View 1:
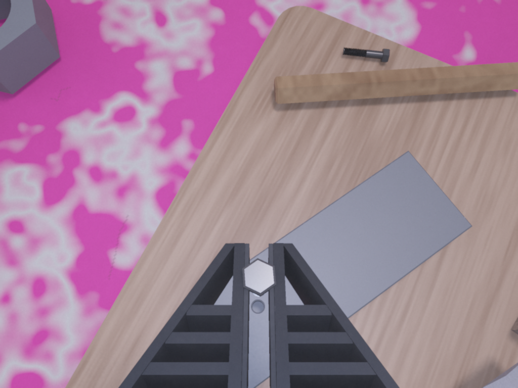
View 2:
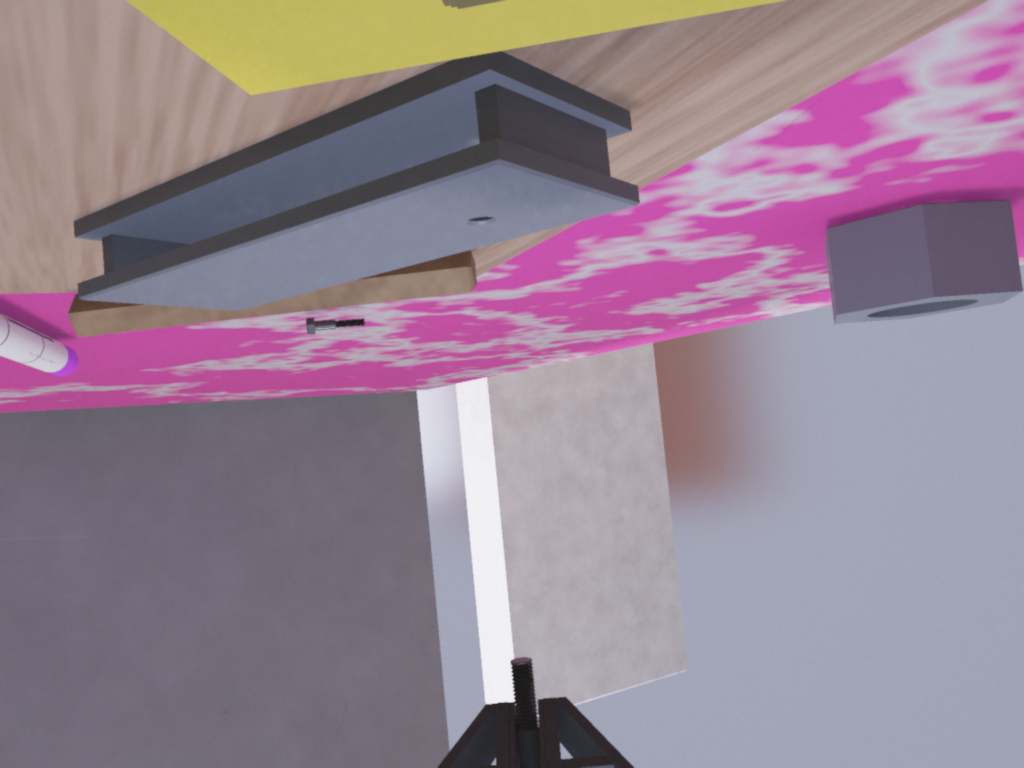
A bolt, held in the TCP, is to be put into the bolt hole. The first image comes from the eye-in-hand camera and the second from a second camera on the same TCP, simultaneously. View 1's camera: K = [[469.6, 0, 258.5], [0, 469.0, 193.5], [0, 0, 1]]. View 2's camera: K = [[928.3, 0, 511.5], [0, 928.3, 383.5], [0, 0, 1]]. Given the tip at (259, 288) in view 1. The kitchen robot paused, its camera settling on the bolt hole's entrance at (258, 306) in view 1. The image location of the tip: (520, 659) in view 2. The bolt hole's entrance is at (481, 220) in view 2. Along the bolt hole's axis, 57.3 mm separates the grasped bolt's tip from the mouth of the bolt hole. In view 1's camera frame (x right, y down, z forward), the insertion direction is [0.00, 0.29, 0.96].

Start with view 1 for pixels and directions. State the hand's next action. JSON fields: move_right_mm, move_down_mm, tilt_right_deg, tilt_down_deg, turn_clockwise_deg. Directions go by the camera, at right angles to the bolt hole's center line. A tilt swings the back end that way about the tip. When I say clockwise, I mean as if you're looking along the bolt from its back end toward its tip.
{"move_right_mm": -0.3, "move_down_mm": -0.4, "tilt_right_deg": 0, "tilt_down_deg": 0, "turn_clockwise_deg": 0}
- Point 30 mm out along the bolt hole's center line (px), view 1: (257, 298)
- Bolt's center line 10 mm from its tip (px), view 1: (259, 281)
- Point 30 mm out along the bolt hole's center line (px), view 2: (502, 446)
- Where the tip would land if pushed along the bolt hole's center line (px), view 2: (478, 220)
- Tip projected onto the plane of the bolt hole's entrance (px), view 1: (259, 307)
